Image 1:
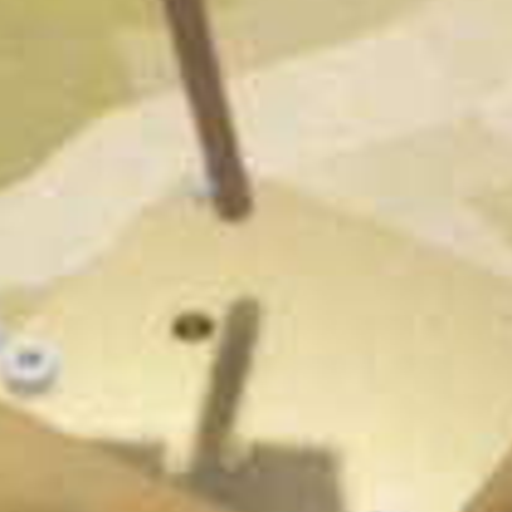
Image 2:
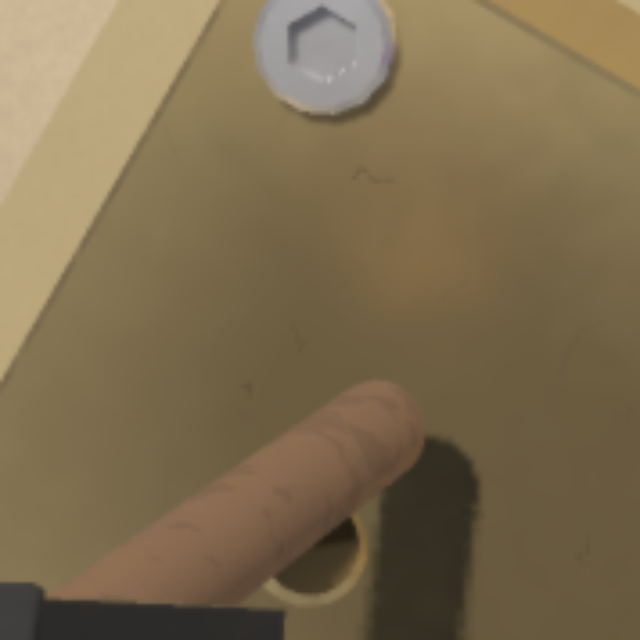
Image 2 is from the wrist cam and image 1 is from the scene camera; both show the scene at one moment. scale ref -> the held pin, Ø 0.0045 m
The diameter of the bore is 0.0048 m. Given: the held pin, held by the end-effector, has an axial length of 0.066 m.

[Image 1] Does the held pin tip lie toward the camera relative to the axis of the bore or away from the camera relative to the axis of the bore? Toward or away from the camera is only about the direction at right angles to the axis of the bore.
away

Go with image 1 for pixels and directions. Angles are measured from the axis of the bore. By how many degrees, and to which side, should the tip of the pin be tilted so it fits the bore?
9° to the left

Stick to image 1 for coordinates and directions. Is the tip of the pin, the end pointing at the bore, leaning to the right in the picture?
Yes

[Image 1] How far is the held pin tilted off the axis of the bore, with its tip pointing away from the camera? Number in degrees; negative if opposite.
-1

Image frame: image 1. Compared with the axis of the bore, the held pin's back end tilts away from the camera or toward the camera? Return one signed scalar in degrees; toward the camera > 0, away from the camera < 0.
-1
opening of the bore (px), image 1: [192, 326]
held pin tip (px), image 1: [236, 212]
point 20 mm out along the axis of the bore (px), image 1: [184, 193]
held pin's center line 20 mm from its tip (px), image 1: [201, 76]
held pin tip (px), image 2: [379, 428]
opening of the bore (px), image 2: [308, 547]
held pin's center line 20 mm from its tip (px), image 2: [237, 533]
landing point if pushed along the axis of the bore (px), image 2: [408, 381]
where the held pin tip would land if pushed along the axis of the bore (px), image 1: [239, 280]
